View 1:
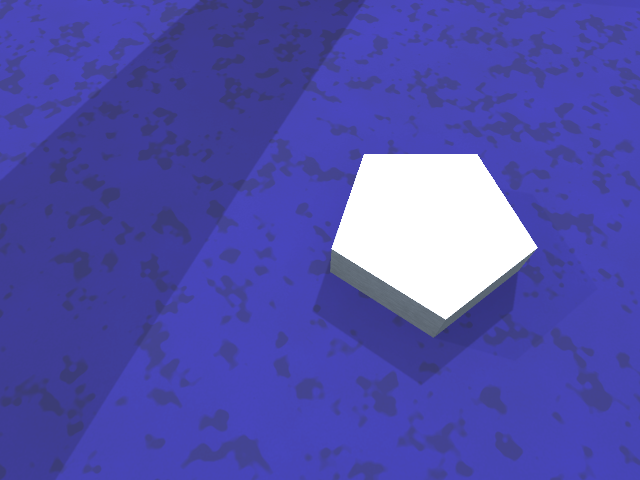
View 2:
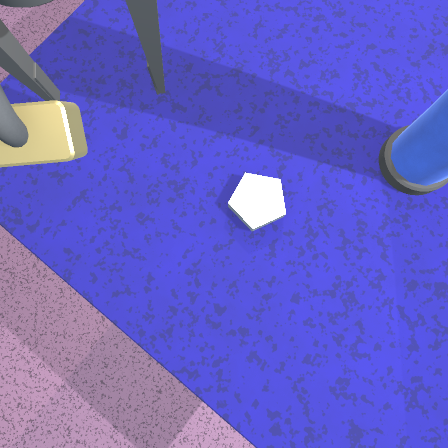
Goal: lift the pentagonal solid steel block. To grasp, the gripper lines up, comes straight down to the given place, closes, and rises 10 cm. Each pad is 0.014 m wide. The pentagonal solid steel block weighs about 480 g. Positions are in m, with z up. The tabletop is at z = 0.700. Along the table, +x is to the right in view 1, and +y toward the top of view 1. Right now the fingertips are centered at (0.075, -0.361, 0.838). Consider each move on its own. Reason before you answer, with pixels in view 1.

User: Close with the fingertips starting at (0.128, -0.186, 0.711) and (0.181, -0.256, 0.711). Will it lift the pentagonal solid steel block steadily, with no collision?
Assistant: Open fingertips: (344, 155) and (505, 318)
Their height above the table: 0.011 m
Way in: clear.
The fingers overlap it by 0.007 m from their tips.
Width at the pads: 0.068 m
Once gripped, the pads press on it head-on.
Weight: about 480 g
Center of mass: (425, 232), 0.004 m horizontally from the middle of where it's gripped
The pads can hold that.
Answer: Yes.

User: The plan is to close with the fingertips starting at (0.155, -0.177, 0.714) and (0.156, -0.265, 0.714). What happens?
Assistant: Open fingertips: (409, 135) and (435, 340)
Their height above the table: 0.014 m
Way in: clear.
The fingers overlap it by 0.004 m from their tips.
Width at the pads: 0.068 m
Once gripped, the pads press on it head-on.
Weight: about 480 g
Center of mass: (425, 232), 0.004 m horizontally from the middle of where it's gripped
The pads can hold that.
Answer: It's held firmly, and lifts cleanly.

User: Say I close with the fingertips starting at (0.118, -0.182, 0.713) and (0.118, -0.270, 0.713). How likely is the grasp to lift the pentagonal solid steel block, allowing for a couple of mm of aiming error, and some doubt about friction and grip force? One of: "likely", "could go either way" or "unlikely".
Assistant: Open fingertips: (320, 145) and (320, 357)
Their height above the table: 0.013 m
Way in: clear.
The fingers overlap it by 0.005 m from their tips.
They only catch its edge, so the first finger pushes it aside.
Answer: unlikely

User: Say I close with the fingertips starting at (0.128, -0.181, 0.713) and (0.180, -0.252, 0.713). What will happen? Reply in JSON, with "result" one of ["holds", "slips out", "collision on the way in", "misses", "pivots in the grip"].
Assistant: Open fingertips: (342, 144) and (502, 304)
Their height above the table: 0.013 m
Way in: clear.
The fingers overlap it by 0.005 m from their tips.
Width at the pads: 0.068 m
Once gripped, the pads press on it head-on.
Weight: about 480 g
Center of mass: (425, 232), 0.003 m horizontally from the middle of where it's gripped
The pads can hold that.
Answer: {"result": "holds"}

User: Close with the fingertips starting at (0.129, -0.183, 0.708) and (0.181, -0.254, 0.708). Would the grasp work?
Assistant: Open fingertips: (344, 155) and (502, 315)
Their height above the table: 0.008 m
Way in: clear.
The fingers overlap it by 0.010 m from their tips.
Width at the pads: 0.068 m
Once gripped, the pads press on it head-on.
Weight: about 480 g
Center of mass: (425, 232), 0.004 m horizontally from the middle of where it's gripped
The pads can hold that.
Answer: Yes
